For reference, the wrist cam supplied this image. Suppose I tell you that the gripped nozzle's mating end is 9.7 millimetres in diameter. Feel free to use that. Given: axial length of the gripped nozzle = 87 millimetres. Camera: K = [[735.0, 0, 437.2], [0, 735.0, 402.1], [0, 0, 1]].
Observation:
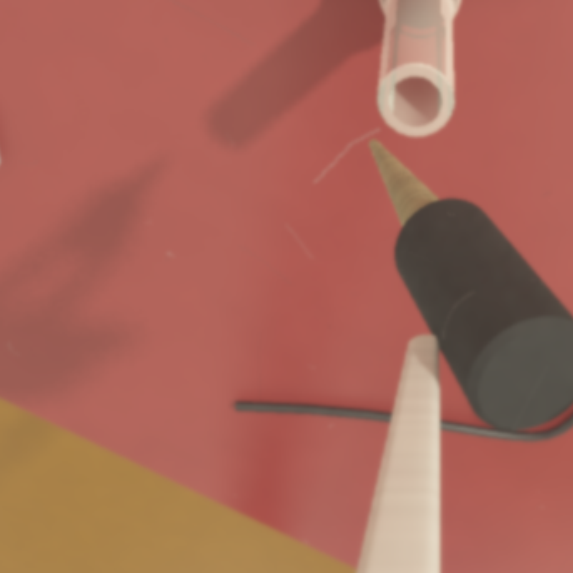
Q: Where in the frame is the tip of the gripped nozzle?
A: (373, 144)

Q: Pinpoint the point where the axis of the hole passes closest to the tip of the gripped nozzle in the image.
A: (414, 149)

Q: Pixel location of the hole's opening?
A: (415, 102)

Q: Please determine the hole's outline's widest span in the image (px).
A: 53 px

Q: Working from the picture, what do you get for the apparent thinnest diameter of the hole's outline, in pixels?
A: 50 px

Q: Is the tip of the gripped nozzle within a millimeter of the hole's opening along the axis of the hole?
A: no

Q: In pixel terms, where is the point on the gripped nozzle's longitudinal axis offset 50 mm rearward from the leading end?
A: (444, 247)

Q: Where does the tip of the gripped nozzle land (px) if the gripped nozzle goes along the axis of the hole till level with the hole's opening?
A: (378, 97)

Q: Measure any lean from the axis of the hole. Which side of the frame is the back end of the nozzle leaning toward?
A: Right

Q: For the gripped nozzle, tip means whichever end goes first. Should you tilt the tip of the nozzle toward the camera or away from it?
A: toward

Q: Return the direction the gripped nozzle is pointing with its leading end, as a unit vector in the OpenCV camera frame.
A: [-0.29, -0.59, 0.76]

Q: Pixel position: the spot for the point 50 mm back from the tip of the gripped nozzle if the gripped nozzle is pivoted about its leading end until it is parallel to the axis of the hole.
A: (356, 308)
